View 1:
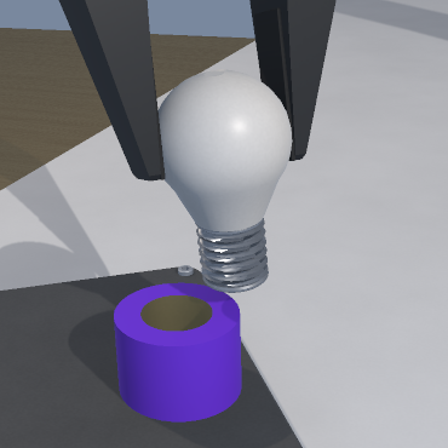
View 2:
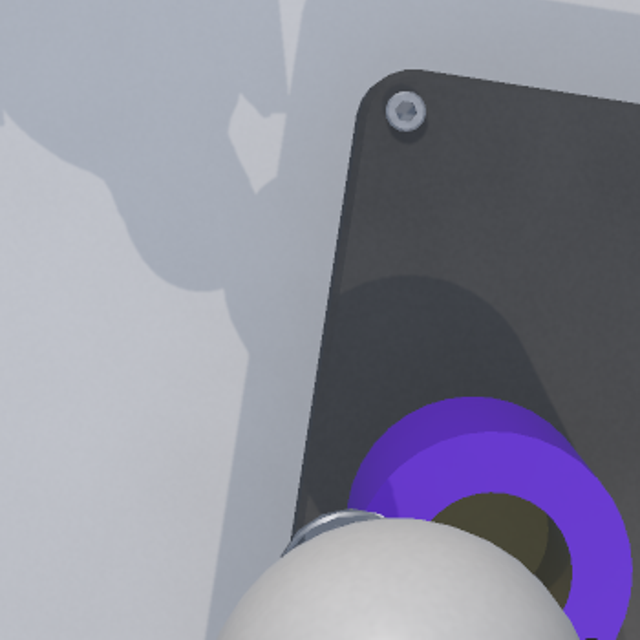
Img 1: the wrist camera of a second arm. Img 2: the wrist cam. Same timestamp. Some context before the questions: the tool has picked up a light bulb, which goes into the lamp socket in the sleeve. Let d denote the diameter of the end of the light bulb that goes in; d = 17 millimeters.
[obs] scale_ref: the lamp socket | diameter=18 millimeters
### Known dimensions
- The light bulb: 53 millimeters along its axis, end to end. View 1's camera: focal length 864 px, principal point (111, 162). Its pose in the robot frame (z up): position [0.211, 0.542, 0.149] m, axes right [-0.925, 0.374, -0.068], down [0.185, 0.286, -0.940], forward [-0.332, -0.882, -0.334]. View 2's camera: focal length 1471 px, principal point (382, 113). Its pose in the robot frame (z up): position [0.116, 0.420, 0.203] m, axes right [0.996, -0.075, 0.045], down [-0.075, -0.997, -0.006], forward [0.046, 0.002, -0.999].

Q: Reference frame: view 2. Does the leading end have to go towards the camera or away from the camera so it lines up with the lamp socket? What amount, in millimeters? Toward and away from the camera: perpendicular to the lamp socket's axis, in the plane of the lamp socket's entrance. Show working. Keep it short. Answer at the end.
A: View 2: leading end at (350, 586), lamp socket at (491, 573)
View 1: leading end at (235, 276), lamp socket at (176, 312)
Let g be the gap along the axis, d the offset away from view 2's camera, and s the offset to the right in view 2
s ≈ -15.2 mm
In view 2 it looks -4.2 mm out along the axis: 0.31 g + 0.94 d + 0.13 s = -4.2
In view 1 it looks 8.3 mm out along the axis: 0.87 g + 0.41 d - 0.27 s = 8.3
Solving: g = 7.0 mm, d = -4.7 mm
Answer: 4.7 mm away

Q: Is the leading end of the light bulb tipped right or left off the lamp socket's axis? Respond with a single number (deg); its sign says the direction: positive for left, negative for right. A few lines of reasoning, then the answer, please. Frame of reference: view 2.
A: Leading end at (350, 586)
10 mm back along its center line: (361, 617)
If it were straight, that would be at (352, 618)
The difference has a component of 8.0 px right
At about 10.15 px/mm, that's 8.0 / 10.15 = 0.8 mm
Its tail end leans asin(0.8 / 10) = 5° that way, so its leading end points left
Answer: 5
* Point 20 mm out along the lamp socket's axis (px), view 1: (172, 239)
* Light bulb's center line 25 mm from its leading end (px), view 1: (225, 185)
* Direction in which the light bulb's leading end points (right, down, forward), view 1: [0.14, 0.92, 0.36]
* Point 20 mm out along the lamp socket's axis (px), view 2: (516, 636)
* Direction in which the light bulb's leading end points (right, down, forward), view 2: [-0.13, 0.01, 0.99]
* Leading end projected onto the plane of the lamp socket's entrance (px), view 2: (349, 566)
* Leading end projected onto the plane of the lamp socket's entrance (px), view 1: (236, 301)

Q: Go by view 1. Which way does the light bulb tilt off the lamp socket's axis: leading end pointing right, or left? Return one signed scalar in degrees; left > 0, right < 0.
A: -4

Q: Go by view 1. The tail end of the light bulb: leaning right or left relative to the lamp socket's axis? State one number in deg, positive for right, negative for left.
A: -4
